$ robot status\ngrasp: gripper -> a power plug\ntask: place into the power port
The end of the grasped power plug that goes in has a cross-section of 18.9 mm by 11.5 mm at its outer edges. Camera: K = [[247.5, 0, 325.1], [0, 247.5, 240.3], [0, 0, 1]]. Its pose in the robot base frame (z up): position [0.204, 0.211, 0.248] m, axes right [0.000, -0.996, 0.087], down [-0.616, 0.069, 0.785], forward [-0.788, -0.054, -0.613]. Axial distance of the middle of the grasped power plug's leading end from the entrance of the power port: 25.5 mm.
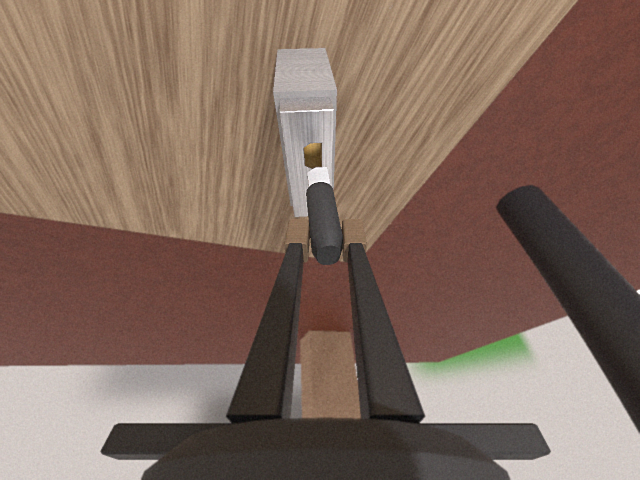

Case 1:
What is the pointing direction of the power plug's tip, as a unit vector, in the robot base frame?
[0.00, 0.03, -1.00]

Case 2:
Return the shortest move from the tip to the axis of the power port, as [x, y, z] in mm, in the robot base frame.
[0.0, 1.2, 0.0]

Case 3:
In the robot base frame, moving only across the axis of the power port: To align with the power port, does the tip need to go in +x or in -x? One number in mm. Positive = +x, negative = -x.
0

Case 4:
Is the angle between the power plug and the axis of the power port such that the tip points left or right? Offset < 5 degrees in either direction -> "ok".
ok

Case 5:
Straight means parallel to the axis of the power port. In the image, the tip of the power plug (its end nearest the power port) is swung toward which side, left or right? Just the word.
left
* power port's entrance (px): (313, 156)
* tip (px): (317, 180)
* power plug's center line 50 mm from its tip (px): (327, 245)
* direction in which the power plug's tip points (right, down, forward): [-0.11, -0.78, 0.61]
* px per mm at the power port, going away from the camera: 1.3
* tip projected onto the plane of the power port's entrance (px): (314, 156)
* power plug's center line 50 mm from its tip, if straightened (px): (324, 246)
